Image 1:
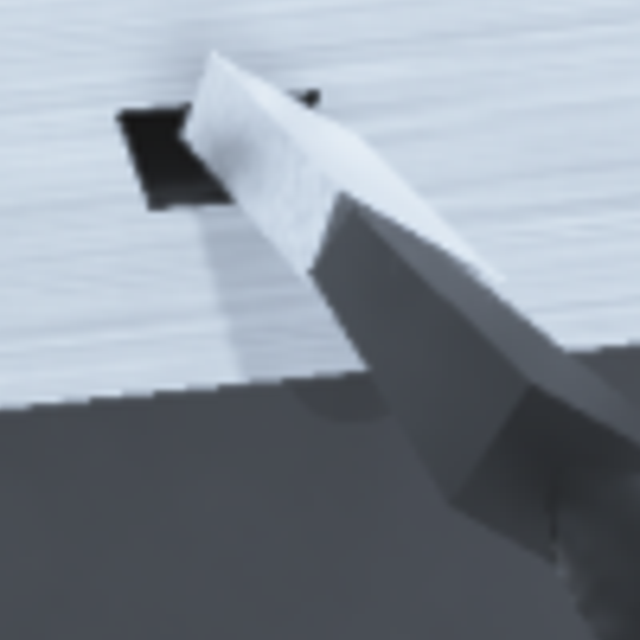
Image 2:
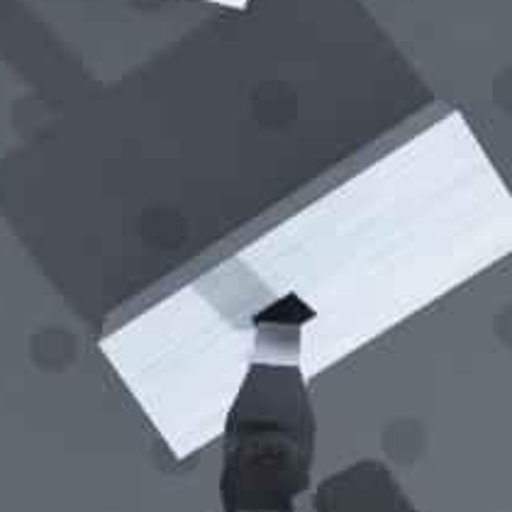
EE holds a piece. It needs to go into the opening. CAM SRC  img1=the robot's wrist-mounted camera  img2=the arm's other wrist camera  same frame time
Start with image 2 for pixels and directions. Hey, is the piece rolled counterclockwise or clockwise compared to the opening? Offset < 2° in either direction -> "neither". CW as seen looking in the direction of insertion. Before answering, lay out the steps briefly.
Across its leading end, its midline runs from (250, 334) to (306, 338)
Matched to the opening, that would run from (255, 350) to (302, 321)
So it's rolled about 37° clockwise
Answer: clockwise
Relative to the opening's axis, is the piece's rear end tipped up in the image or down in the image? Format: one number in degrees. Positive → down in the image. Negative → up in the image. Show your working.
Leading end at (278, 336)
50 mm back along its center line: (266, 472)
If it were straight, that would be at (302, 457)
The difference has a component of 15.5 px down in the image
At about 9.37 px/mm, that's 15.5 / 9.37 = 1.7 mm
Its rear end leans asin(1.7 / 50) = 2° that way, so its leading end points up in the image
Answer: 2
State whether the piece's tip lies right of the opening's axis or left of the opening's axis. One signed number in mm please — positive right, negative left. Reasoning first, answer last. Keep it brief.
Leading end at (278, 336), opening at (280, 318)
Gap along the axis ≈ 1.9 mm
Pushed straight in, it lands at (277, 333)
Its miss has a component of 2.9 px left
Scale that way ≈ 7.39 px/mm
Offset = 2.9 / 7.39 = 0.4 mm
Answer: -0.4
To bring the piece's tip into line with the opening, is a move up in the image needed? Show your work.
Leading end at (278, 336), opening at (280, 318)
Gap along the axis ≈ 1.9 mm
Pushed straight in, it lands at (277, 333)
Its miss has a component of 14.7 px down in the image
Scale that way ≈ 7.18 px/mm
Offset = 14.7 / 7.18 = 2.0 mm
Answer: yes
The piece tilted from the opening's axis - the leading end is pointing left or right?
right
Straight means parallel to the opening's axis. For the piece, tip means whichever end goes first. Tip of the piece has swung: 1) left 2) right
2
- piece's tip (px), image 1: (260, 129)
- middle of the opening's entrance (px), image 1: (220, 152)
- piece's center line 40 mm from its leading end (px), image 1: (593, 494)
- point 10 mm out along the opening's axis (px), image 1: (265, 226)
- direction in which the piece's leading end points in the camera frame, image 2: [0.08, -0.26, 0.96]
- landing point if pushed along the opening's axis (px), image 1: (251, 116)
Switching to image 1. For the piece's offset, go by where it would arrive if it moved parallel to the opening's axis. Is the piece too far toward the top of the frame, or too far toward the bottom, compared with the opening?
Too far toward the top
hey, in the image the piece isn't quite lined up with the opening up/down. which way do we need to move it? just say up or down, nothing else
down
